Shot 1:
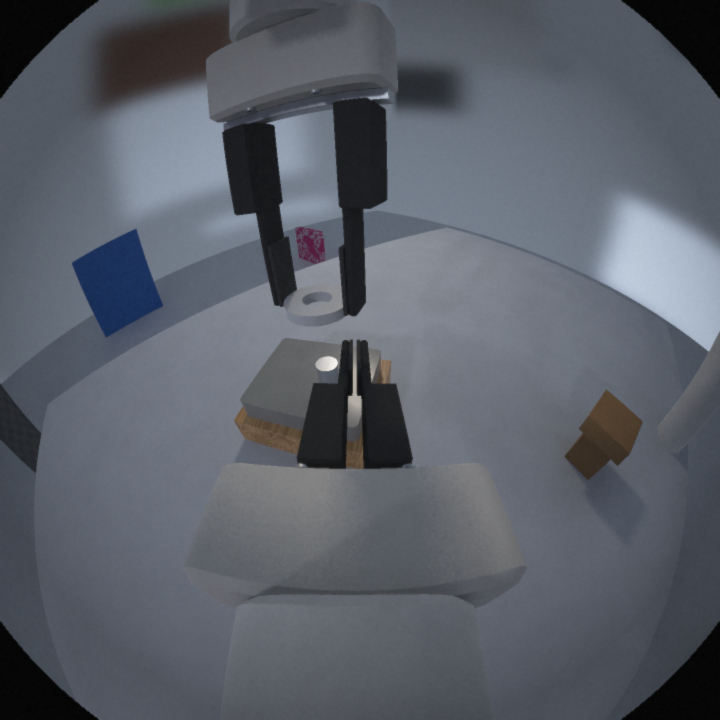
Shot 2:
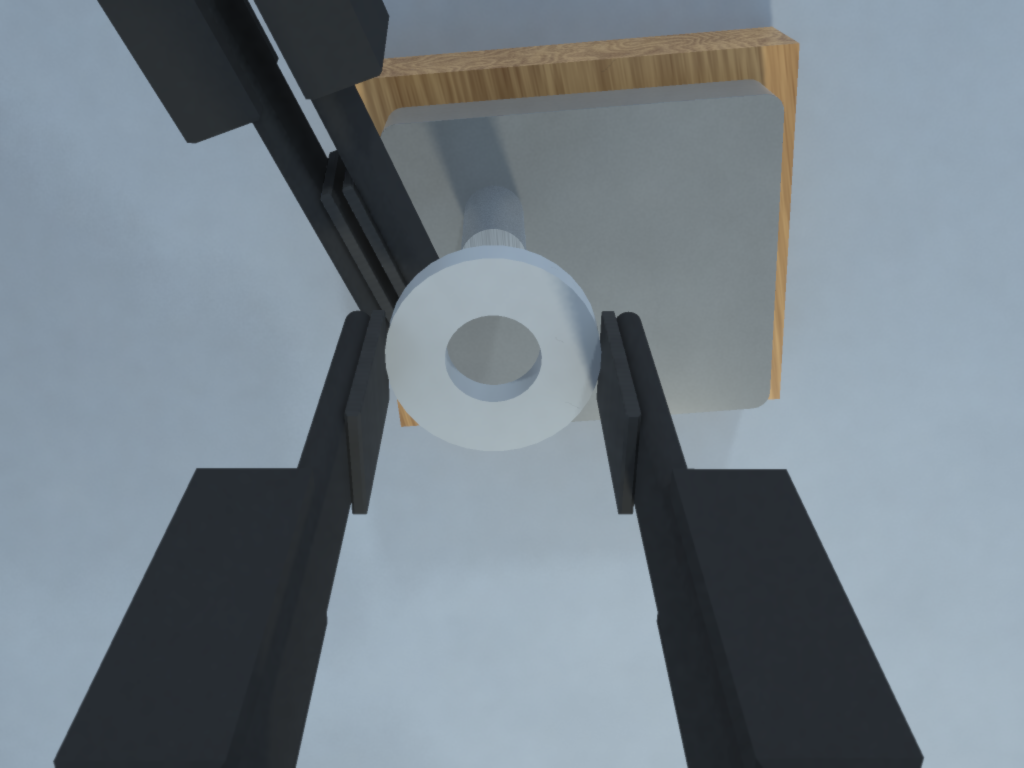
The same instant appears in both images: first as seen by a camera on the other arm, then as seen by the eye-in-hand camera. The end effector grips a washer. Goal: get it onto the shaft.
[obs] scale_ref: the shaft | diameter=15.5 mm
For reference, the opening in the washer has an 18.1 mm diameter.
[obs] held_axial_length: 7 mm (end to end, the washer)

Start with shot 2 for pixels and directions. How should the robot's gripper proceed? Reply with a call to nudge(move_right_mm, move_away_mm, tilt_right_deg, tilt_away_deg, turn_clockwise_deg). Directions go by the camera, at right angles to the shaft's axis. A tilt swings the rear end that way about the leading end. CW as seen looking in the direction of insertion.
nudge(0.0, 0.0, 0, -1, 0)
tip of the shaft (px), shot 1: (326, 363)
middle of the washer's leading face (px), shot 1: (318, 308)
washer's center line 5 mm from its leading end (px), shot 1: (317, 301)
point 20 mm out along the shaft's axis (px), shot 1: (323, 340)
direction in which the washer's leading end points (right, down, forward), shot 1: [0.03, 0.76, 0.65]
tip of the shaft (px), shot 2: (493, 260)
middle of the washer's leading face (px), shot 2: (493, 343)
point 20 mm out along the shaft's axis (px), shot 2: (493, 294)
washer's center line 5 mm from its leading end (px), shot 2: (493, 355)
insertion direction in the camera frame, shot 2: [-0.02, -0.47, 0.88]
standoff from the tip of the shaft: 44.4 mm
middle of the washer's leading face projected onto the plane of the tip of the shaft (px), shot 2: (493, 260)
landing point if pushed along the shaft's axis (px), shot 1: (326, 363)
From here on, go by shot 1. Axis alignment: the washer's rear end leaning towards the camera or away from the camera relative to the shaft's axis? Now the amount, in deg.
away, 0.4 degrees
